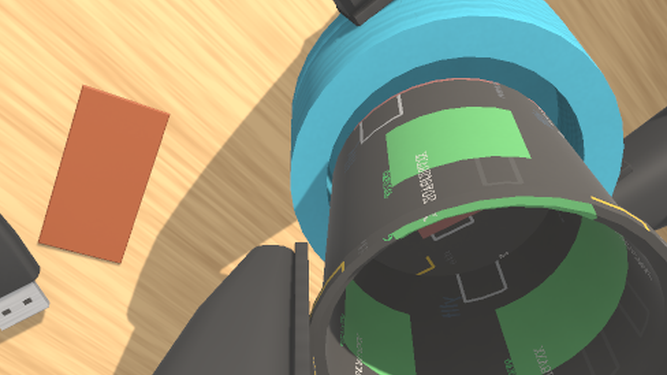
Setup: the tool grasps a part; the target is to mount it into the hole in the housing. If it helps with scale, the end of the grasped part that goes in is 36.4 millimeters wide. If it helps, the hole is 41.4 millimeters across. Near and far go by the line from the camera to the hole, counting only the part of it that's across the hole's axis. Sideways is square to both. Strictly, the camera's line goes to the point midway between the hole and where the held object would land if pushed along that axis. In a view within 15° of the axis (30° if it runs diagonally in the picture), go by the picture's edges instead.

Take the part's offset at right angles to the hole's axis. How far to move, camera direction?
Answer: 1.4 mm away from the camera.
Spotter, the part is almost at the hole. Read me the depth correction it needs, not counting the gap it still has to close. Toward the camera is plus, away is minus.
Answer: -1.4 mm
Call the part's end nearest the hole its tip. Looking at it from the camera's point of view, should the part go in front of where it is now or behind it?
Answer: behind
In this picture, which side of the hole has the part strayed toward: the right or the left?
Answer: It has strayed toward the left.
